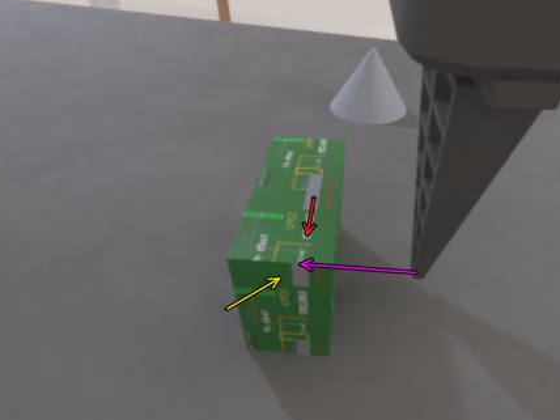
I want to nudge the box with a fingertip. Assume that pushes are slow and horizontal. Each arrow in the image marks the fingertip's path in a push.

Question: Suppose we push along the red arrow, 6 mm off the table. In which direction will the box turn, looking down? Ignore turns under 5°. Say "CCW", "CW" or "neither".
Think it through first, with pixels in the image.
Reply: The push goes from (314, 197) to (307, 234).
In the image, it goes mostly down.
The center of mass is at (299, 237). Projected to the push's height, it's at (300, 270).
The push's line passes through the center of mass.
Pushing down, through the center of mass, slides it with almost no turn.
Answer: neither
